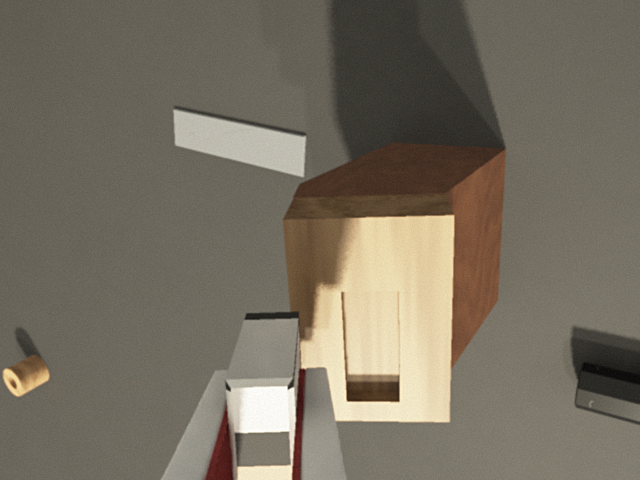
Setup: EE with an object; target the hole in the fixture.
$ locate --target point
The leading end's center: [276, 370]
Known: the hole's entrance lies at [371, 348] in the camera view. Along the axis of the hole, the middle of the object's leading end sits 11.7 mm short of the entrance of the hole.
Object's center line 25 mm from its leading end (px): [265, 441]
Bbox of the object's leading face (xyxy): [252, 314, 299, 423]
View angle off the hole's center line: 31 degrees

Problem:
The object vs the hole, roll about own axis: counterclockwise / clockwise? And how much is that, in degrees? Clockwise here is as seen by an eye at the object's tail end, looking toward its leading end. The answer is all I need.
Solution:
Clockwise, 1 degree

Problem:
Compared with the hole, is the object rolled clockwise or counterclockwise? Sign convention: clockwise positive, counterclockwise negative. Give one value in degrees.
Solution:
1

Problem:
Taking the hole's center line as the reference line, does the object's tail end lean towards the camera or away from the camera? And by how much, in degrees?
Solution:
Towards, 6 degrees

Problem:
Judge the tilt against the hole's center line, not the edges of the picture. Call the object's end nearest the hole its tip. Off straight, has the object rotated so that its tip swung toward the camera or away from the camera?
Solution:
Away from the camera

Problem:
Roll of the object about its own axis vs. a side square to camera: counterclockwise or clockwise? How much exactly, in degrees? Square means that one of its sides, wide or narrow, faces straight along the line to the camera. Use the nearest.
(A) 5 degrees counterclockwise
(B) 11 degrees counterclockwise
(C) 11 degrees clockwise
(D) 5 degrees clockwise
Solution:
B

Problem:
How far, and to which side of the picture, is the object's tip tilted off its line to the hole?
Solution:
5° to the left
